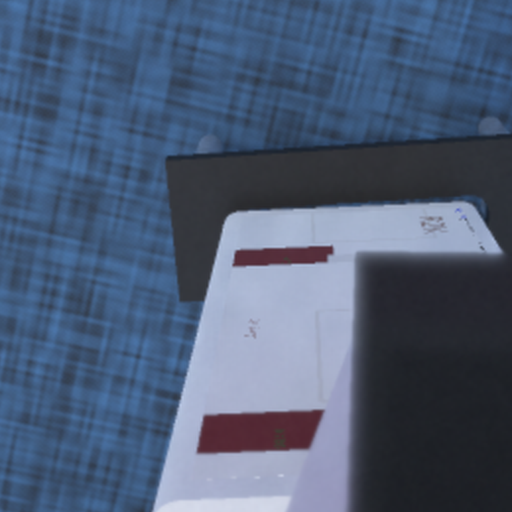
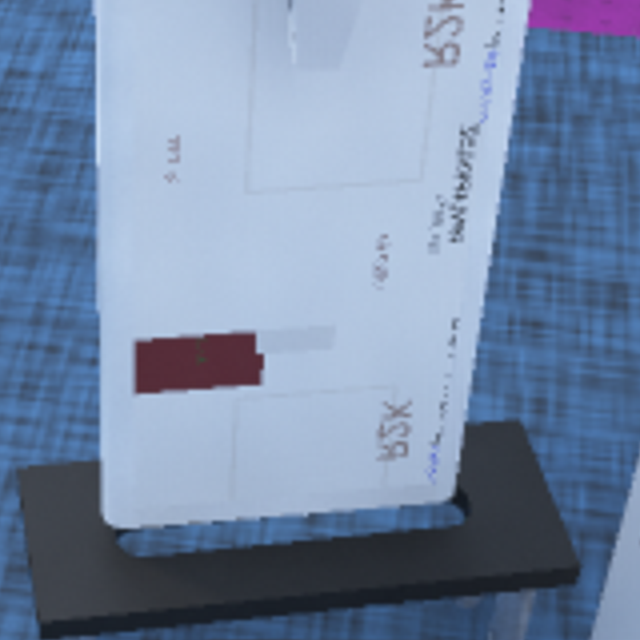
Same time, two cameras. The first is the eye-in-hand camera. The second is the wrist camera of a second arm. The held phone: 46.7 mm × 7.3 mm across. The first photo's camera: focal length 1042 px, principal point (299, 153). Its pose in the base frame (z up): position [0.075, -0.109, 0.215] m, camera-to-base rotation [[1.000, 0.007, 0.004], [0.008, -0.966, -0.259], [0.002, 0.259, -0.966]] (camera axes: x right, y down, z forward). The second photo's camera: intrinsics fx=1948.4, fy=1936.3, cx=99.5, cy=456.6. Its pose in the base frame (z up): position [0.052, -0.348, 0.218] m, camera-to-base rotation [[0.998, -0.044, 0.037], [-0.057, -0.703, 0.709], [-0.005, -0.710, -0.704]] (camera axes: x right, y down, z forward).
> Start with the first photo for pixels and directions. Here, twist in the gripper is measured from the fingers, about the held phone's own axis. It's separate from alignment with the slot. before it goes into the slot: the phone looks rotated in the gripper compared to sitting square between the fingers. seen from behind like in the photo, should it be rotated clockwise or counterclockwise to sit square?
clockwise
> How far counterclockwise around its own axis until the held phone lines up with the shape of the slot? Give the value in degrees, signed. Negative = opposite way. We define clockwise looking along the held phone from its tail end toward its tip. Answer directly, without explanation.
1
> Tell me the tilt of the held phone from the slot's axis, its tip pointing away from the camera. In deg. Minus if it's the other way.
2
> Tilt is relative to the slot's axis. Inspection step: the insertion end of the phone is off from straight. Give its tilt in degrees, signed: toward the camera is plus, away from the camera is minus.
-2°
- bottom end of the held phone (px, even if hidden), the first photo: (350, 223)
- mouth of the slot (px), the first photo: (361, 223)
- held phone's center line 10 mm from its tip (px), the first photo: (353, 239)
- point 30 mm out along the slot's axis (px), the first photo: (373, 284)
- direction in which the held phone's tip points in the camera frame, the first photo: [0.00, -0.22, 0.98]
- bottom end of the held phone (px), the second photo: (277, 504)
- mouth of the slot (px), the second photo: (294, 518)
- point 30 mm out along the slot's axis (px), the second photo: (310, 349)
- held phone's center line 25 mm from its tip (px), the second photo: (288, 358)
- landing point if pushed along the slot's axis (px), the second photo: (277, 515)
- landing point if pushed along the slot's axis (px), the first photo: (350, 220)
